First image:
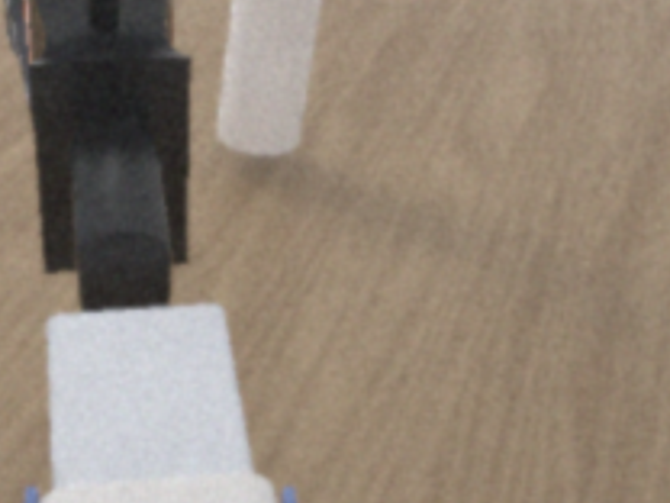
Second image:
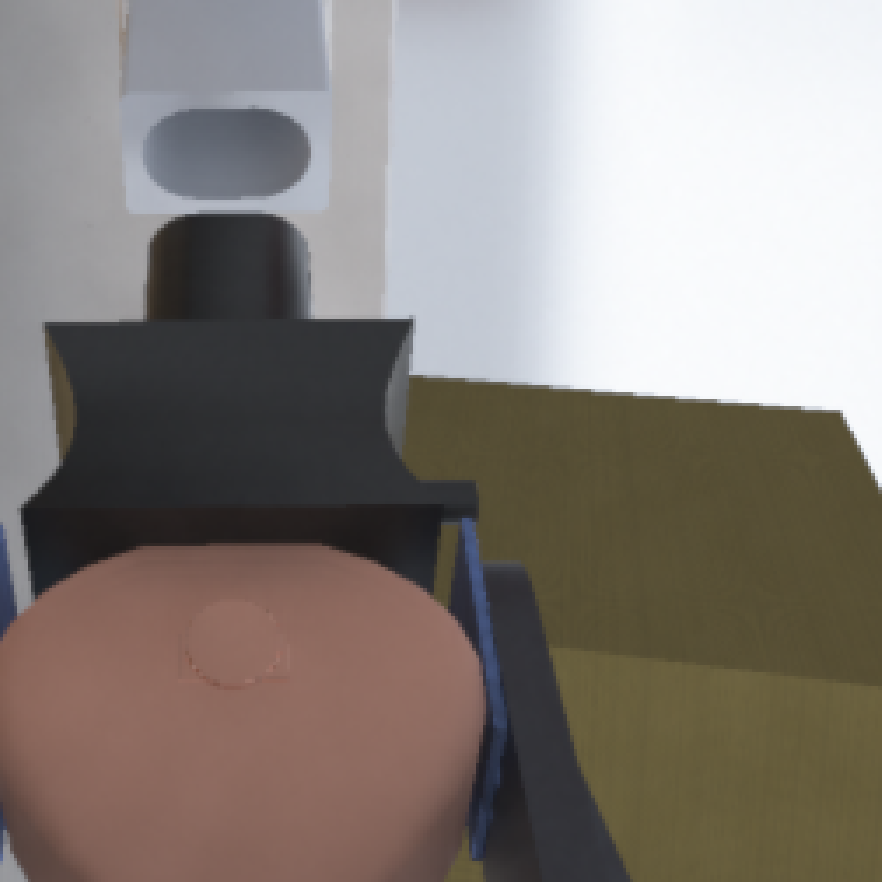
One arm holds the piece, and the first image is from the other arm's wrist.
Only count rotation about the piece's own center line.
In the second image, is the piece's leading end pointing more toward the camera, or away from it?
away
